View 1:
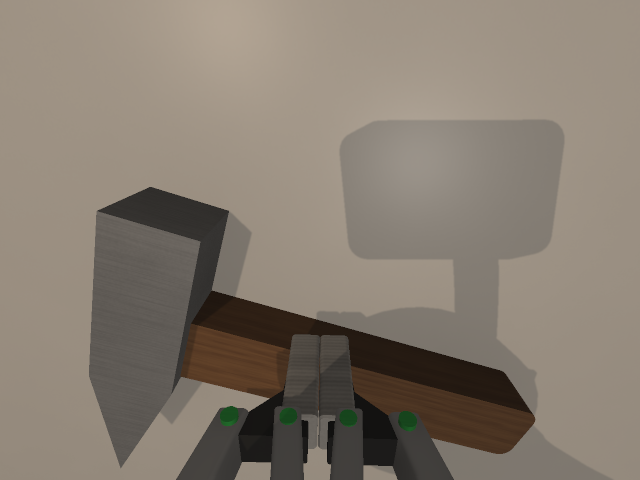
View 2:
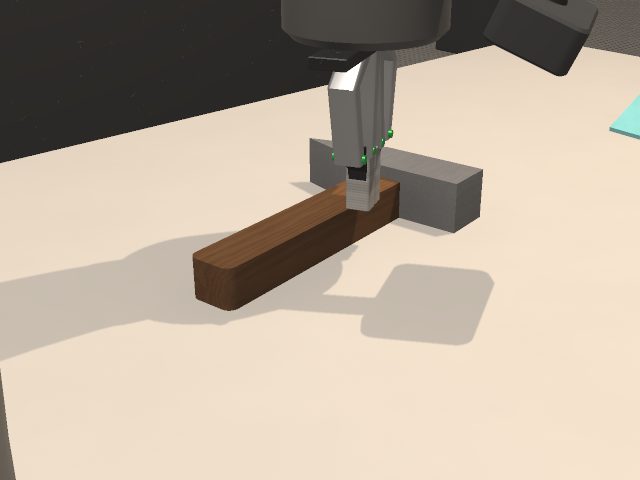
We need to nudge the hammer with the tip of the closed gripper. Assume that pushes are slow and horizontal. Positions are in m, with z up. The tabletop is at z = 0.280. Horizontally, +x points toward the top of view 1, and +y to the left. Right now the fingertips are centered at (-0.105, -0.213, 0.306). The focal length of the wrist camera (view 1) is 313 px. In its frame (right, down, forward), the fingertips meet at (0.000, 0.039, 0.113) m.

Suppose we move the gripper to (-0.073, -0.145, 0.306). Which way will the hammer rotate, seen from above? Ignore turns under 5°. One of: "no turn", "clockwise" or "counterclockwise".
counterclockwise

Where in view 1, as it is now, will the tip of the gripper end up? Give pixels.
(109, 268)
